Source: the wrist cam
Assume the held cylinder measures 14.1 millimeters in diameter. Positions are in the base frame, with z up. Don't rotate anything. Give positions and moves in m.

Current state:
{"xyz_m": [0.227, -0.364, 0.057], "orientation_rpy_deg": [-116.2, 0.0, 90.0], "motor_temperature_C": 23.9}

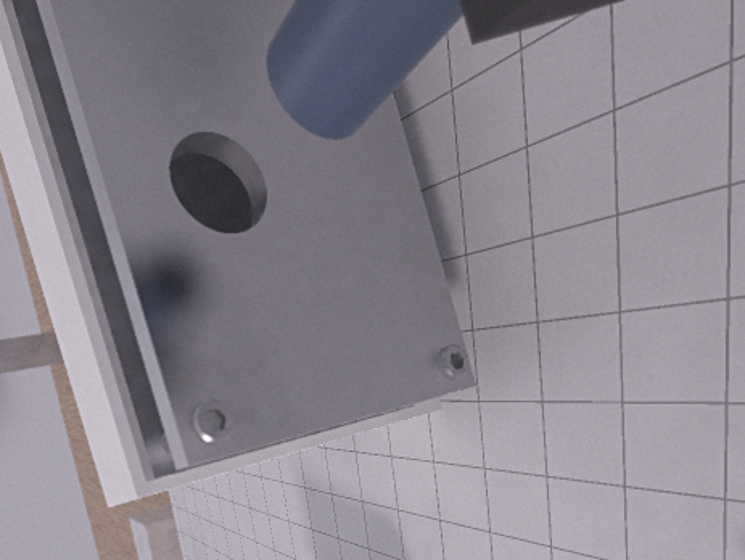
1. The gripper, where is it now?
[0.227, -0.364, 0.057]
